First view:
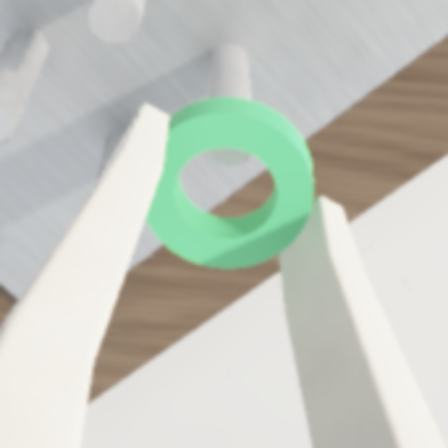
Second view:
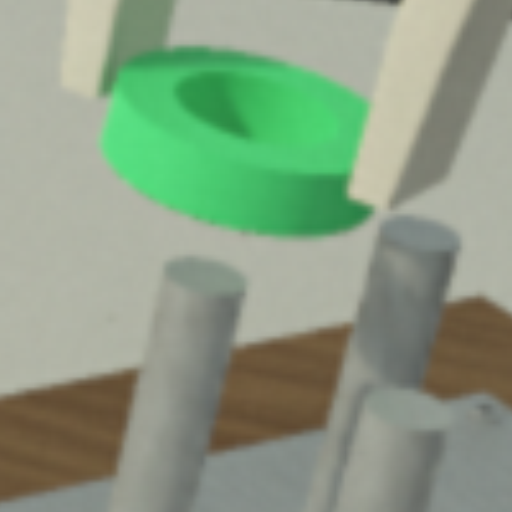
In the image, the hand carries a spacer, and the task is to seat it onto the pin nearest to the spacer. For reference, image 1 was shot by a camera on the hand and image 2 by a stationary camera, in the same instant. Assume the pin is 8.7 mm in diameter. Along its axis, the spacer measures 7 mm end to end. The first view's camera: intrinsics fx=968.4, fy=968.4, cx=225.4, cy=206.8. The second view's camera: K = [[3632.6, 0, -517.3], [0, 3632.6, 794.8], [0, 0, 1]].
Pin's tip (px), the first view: (231,144)
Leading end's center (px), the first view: (227,174)
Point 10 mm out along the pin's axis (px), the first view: (231,169)
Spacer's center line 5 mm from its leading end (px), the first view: (226,188)
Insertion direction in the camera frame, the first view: [-0.01, -0.49, 0.87]
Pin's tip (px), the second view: (205,275)
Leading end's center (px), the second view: (237,173)
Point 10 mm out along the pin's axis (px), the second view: (226,186)
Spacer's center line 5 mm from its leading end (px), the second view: (250,127)
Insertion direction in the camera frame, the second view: [-0.10, 0.82, 0.56]
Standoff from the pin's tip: 12 mm
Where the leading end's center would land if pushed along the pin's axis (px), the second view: (212,276)
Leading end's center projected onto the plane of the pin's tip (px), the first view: (226,145)

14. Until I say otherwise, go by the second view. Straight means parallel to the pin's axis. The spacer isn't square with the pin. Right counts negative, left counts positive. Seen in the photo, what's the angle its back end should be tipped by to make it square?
3°

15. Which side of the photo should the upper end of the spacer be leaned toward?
The left.

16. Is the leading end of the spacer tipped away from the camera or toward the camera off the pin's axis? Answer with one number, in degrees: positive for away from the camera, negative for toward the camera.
+1

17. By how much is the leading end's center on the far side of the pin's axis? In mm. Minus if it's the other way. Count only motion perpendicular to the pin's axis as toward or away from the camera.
0

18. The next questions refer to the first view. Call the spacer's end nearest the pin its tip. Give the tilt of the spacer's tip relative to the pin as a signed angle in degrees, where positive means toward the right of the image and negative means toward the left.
+3°

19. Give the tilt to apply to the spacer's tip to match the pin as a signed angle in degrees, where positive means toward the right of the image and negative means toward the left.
-3°
